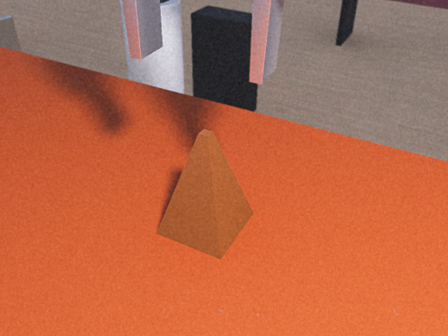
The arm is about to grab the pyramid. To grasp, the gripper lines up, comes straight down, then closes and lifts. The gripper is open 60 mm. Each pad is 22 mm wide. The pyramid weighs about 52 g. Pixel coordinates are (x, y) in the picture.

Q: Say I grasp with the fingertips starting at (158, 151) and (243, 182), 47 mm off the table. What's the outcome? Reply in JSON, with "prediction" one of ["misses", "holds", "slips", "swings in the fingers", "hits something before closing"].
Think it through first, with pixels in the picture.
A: Way in: clear.
The fingers overlap it by 23 mm from their tips.
Width at the pads: 18 mm
Once gripped, the pads press on it about 15° from head-on.
Weight: about 52 g
Center of mass: (206, 199), 1 mm horizontally from the middle of where it's gripped
The pads can hold that.
Answer: {"prediction": "holds"}
